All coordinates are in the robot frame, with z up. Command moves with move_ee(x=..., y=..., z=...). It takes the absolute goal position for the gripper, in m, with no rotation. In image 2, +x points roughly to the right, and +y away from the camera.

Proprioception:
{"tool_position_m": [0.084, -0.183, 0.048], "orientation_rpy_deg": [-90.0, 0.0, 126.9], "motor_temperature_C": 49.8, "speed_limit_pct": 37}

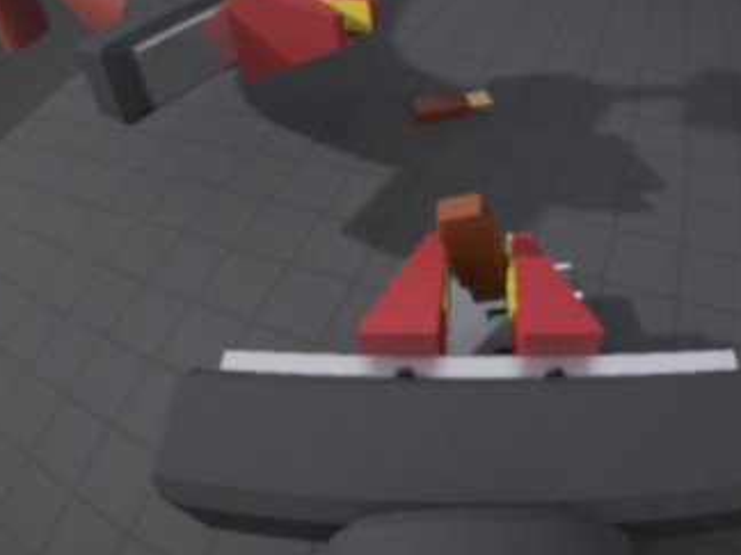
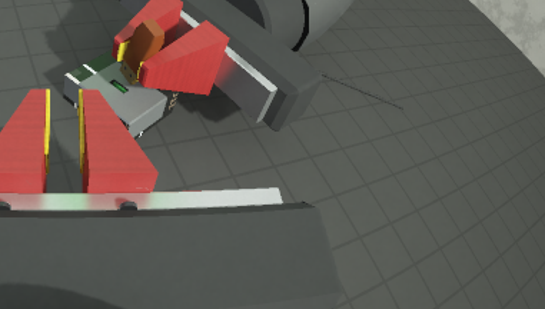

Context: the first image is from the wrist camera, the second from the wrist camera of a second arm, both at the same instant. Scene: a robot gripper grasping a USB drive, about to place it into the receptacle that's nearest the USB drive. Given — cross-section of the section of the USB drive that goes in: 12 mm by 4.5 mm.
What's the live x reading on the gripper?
0.084
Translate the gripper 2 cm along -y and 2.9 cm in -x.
move_ee(x=0.055, y=-0.203, z=0.048)
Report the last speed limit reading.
37%
